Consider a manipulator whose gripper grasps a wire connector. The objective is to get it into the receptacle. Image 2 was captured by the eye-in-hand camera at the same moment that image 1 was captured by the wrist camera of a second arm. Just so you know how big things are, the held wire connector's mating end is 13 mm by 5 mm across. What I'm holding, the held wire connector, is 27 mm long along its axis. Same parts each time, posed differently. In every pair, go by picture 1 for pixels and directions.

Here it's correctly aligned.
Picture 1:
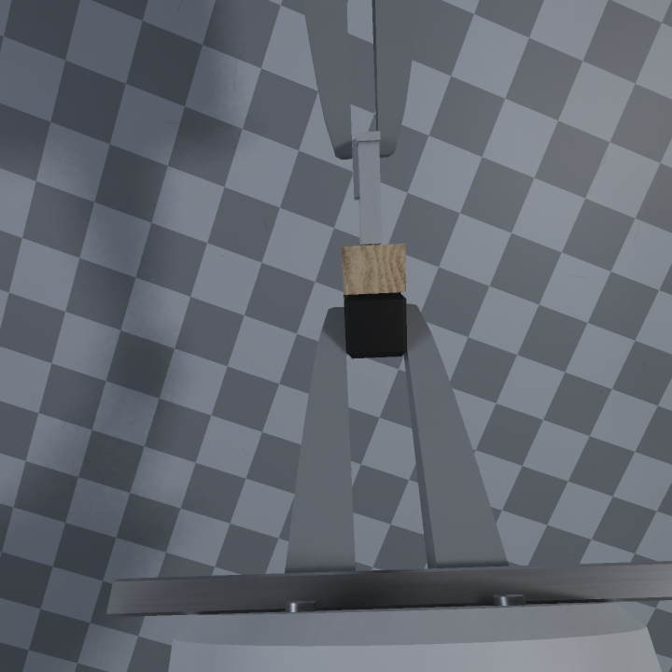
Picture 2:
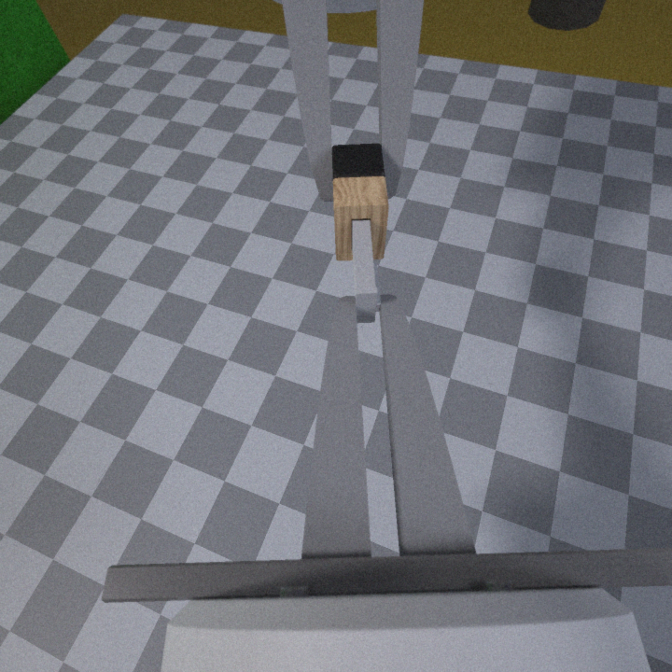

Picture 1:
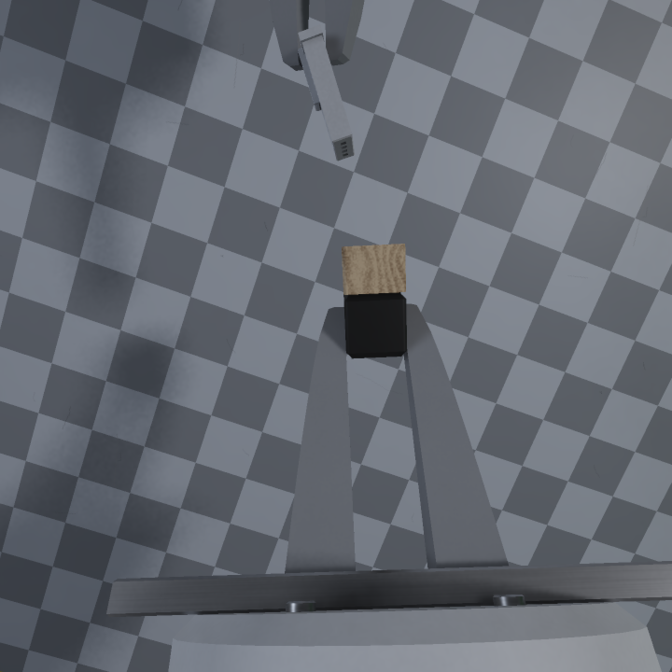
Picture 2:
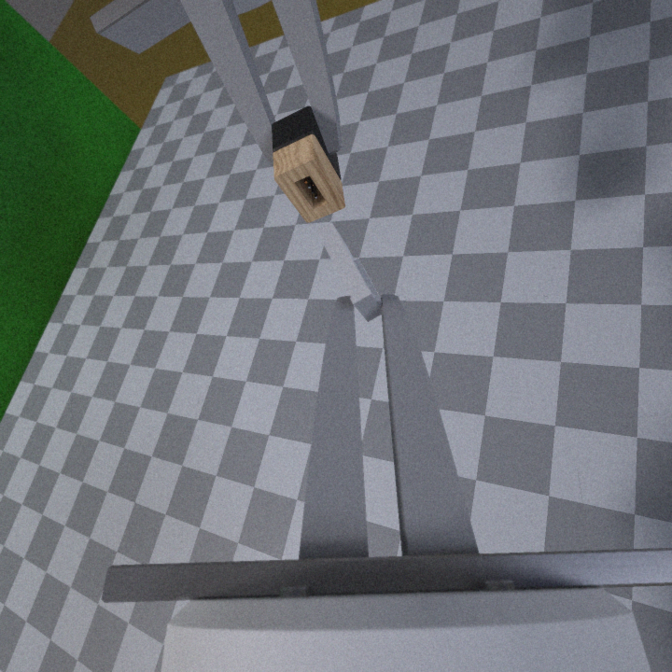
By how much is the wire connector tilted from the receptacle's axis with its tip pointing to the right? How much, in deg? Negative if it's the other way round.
+15

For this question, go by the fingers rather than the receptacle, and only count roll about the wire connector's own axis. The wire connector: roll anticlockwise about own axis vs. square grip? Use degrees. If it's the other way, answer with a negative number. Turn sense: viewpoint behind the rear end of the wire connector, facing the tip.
+19

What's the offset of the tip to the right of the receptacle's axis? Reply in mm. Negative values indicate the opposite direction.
-6
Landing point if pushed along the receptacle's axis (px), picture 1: (348, 246)

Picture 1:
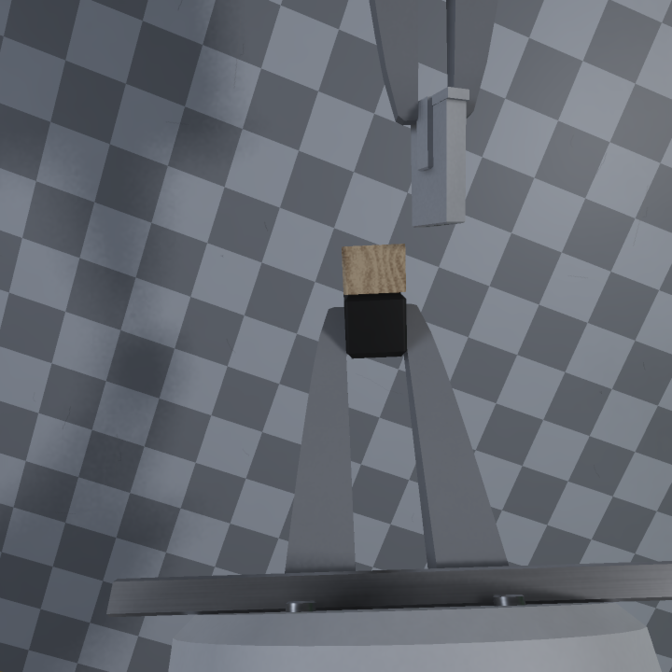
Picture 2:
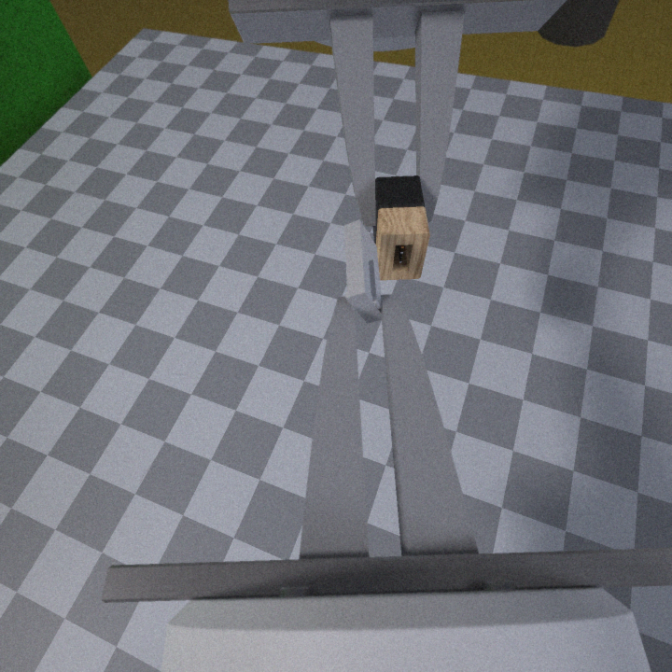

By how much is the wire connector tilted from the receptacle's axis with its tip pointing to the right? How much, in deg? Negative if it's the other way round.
0

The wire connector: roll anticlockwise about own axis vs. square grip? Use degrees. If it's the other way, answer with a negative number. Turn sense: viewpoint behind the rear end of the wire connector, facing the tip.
+25

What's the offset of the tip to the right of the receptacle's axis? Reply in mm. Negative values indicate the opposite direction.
+16
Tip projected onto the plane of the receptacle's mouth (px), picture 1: (437, 241)

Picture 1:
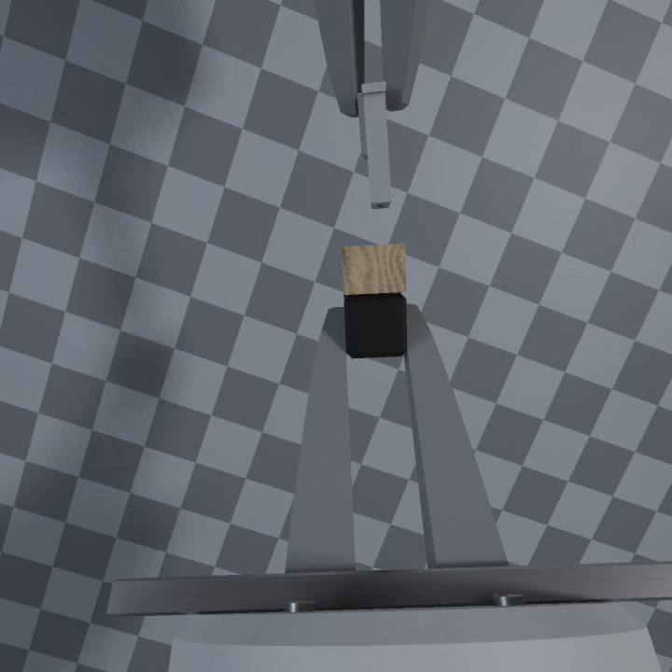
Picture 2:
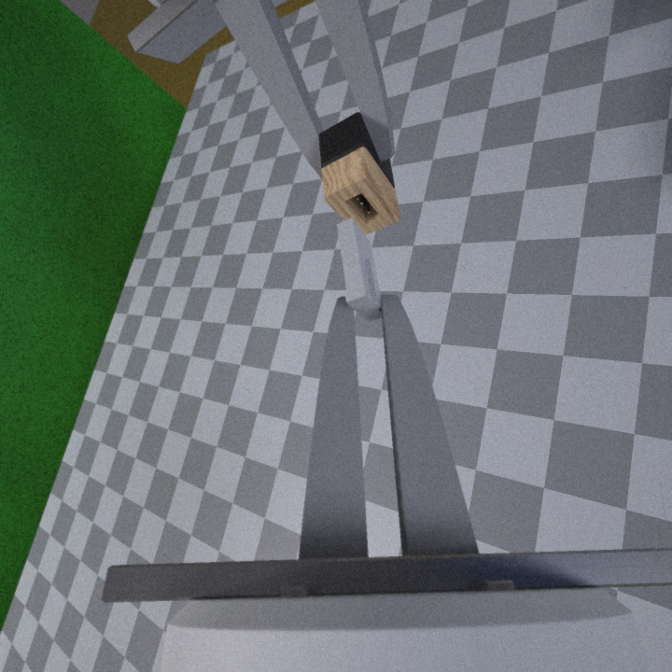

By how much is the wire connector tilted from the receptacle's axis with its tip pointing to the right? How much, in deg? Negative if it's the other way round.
+2

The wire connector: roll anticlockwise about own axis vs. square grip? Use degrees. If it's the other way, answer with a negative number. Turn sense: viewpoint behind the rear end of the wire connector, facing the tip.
+26

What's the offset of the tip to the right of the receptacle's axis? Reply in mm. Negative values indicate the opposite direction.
+3
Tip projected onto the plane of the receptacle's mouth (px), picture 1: (381, 245)

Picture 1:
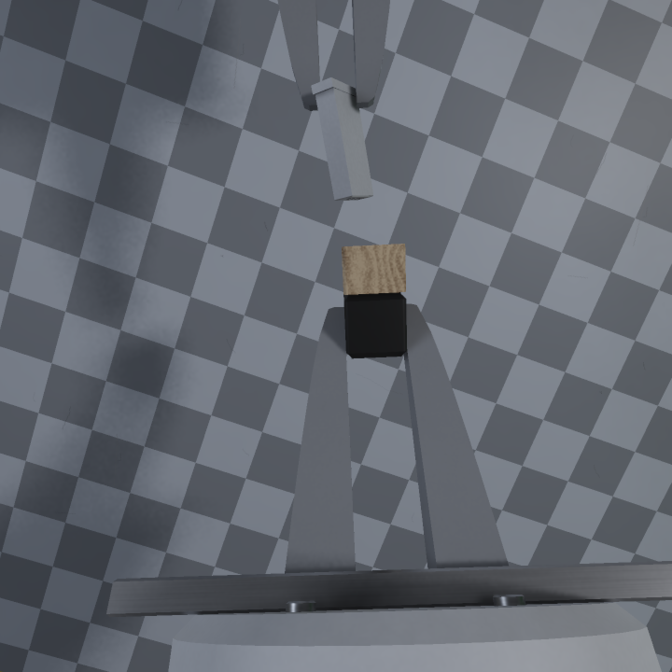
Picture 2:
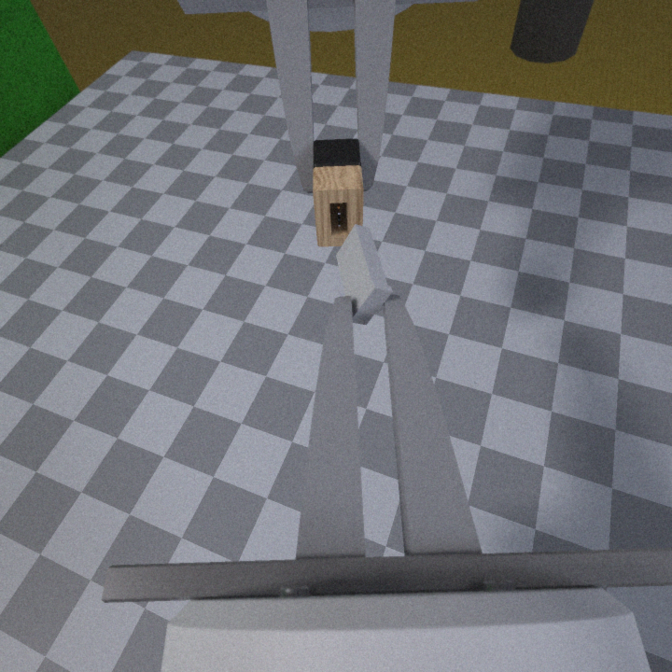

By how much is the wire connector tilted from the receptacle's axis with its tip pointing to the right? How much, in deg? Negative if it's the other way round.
+8

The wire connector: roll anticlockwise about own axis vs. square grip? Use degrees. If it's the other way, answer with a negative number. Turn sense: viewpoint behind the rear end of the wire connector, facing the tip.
-28

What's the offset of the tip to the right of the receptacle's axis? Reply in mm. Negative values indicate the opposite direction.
-4
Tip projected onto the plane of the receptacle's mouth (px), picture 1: (356, 246)

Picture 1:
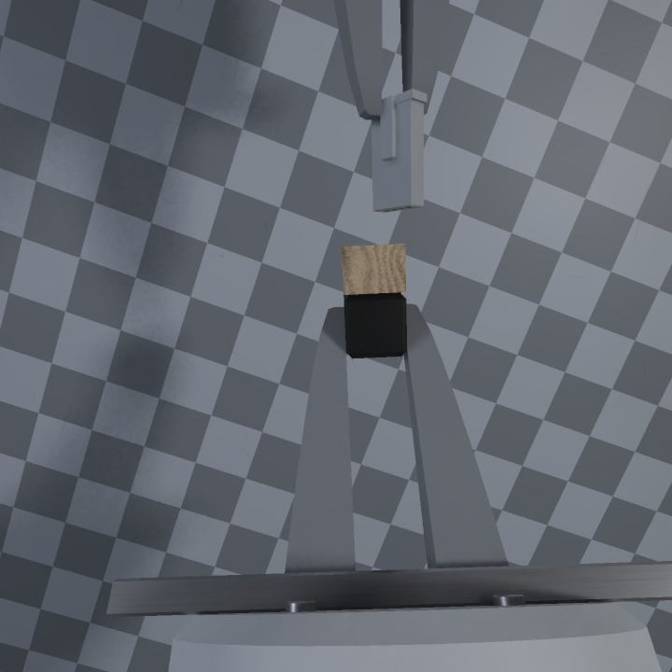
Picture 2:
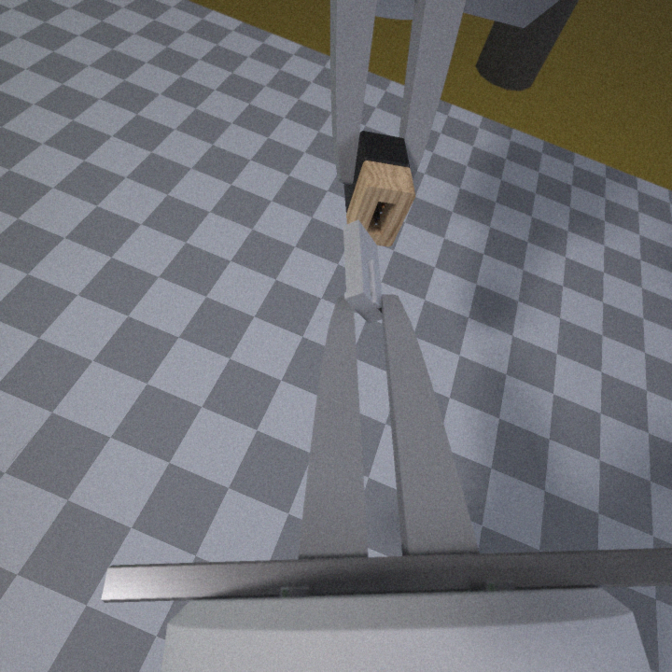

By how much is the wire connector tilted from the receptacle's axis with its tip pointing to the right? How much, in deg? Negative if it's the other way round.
-1

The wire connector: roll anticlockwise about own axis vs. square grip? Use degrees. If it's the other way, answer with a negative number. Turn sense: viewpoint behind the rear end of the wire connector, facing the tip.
+28

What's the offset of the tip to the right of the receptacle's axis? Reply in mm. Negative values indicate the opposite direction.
+7
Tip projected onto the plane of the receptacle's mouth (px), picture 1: (398, 244)
